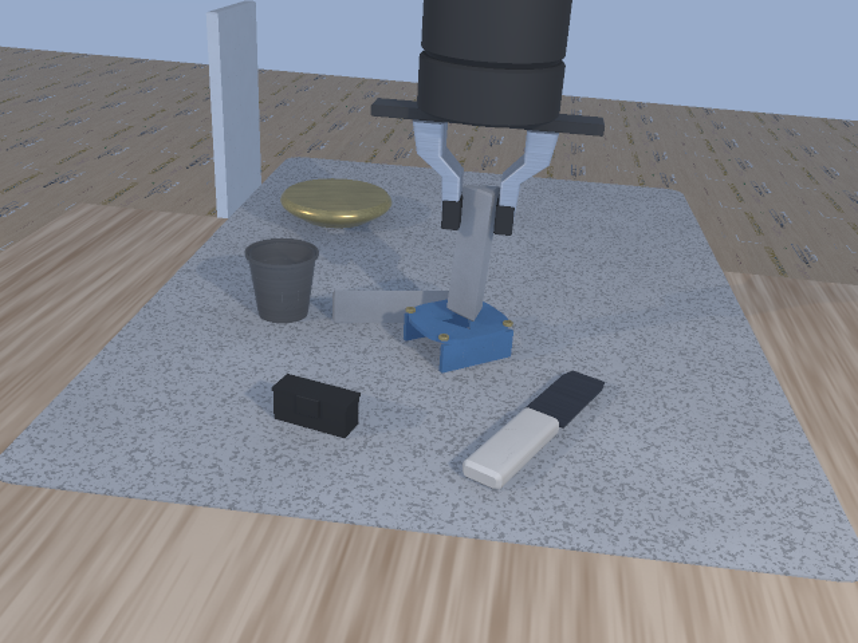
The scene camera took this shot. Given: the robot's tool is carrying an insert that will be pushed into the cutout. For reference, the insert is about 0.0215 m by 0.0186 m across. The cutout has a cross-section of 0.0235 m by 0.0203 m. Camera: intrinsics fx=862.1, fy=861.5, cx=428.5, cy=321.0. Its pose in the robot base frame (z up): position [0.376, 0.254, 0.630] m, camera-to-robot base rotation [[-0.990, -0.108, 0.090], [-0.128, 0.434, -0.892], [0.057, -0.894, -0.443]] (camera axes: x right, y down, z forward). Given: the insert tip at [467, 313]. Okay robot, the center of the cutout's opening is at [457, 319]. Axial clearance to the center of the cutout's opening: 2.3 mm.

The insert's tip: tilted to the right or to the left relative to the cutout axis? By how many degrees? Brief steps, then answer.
Tip at [467, 313]
50 mm back along its center line: [479, 231]
If it were straight, that would be at [474, 231]
The difference has a component of 5.0 px to the right
At about 1.83 px/mm, that's 5.0 / 1.83 = 2.7 mm
Its rear end leans asin(2.7 / 50) = 3° that way, so its tip points to the left
Answer: Left, 3°
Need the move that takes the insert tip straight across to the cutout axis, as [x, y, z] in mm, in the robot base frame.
[5.1, 3.7, 0.0]
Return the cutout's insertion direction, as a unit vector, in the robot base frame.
[0.00, 0.00, -1.00]
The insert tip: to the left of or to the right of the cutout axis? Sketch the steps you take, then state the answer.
Tip at [467, 313], cutout at [457, 319]
Gap along the axis ≈ 2.3 mm
Pushed straight in, it lands at [467, 317]
Its miss has a component of 9.3 px to the right
Scale that way ≈ 1.75 px/mm
Offset = 9.3 / 1.75 = 5.3 mm
Answer: Right
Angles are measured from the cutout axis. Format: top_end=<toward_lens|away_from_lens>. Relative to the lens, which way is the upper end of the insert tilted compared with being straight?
top_end=away_from_lens
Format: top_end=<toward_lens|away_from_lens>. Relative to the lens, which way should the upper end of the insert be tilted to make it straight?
top_end=toward_lens
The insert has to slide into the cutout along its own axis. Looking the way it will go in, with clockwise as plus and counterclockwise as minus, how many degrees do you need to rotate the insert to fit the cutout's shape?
-16°
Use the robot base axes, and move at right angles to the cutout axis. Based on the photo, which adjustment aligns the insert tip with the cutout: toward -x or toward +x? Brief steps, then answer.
Move to the right ≈ -5.3 mm, along [-1.00, -0.06, 0.00]
Move further from the camera ≈ -3.4 mm, along [0.06, -1.00, 0.00]
x: -5.3 × -1.0 + -3.4 × 0.06 = 5.1 mm
Answer: +x
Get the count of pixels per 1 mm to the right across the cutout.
1.8
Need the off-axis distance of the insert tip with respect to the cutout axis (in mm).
6.3 mm
